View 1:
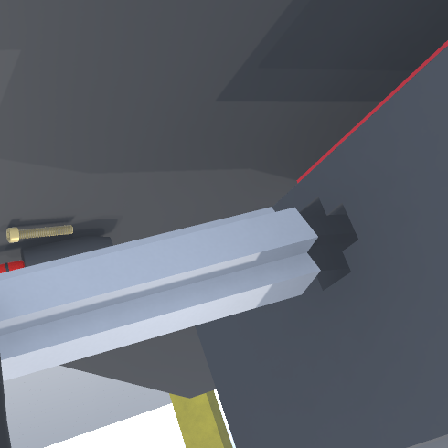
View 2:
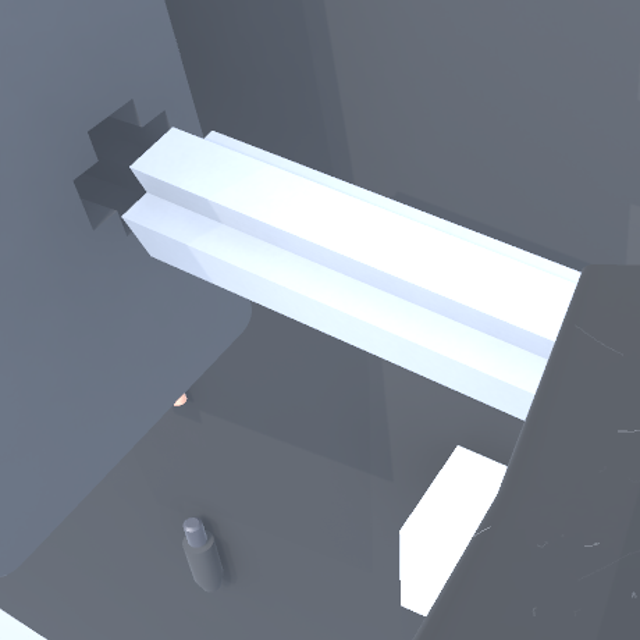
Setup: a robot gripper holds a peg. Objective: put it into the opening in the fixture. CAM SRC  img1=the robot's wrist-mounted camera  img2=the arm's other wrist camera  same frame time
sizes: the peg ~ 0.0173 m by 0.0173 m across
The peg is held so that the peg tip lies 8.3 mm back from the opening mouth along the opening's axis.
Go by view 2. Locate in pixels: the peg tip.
(177, 191)
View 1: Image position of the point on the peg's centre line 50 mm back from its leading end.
(70, 308)
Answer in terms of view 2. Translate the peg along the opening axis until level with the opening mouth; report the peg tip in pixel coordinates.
(125, 173)
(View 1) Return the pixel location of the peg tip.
(289, 249)
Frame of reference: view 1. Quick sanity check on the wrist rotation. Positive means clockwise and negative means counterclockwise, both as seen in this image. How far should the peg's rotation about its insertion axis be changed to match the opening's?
11°
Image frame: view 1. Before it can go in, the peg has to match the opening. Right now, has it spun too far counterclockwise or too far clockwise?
counterclockwise
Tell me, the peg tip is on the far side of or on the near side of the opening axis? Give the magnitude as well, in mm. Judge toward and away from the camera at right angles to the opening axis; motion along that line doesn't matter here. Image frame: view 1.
Near side, 0.5 mm
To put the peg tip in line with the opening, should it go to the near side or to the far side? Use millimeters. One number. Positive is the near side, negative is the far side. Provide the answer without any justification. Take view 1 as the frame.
-0.5
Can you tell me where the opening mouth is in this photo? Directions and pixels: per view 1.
(320, 243)
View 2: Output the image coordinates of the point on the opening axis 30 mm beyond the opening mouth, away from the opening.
(321, 234)
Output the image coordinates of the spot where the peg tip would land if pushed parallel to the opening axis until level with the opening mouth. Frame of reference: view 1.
(322, 247)
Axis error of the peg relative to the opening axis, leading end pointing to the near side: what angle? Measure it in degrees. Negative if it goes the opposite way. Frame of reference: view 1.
0
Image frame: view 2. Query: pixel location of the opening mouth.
(129, 169)
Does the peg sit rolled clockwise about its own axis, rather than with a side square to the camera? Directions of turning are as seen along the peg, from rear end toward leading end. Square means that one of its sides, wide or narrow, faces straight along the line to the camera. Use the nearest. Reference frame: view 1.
No
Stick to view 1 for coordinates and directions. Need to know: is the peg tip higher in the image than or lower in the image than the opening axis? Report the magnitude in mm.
Lower, 0.8 mm
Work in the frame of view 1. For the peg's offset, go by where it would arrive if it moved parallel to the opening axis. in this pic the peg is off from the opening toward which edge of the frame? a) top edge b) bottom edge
b
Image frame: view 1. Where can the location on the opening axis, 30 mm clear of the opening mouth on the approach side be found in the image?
(196, 252)
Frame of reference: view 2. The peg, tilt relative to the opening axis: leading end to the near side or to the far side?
Far side
